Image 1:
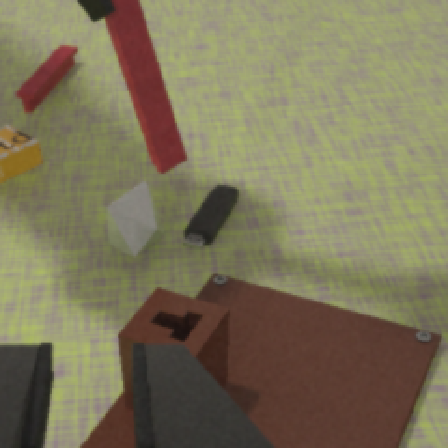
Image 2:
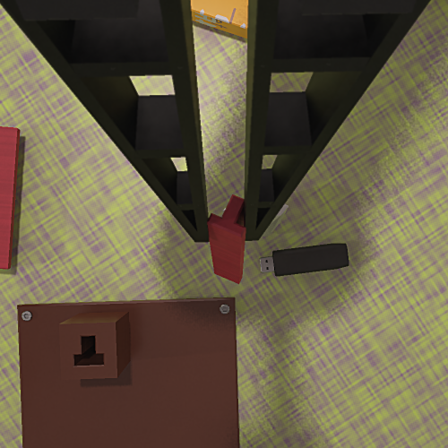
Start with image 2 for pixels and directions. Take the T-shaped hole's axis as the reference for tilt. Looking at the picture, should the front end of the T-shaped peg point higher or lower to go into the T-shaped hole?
higher
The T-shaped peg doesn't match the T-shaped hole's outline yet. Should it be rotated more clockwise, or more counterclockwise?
It should be rotated more counterclockwise.
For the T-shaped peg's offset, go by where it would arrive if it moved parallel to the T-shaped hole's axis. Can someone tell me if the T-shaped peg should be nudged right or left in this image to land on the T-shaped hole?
It should be nudged left.
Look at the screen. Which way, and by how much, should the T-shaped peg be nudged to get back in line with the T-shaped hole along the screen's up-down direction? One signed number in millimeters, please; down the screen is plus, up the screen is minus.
+38.6 mm
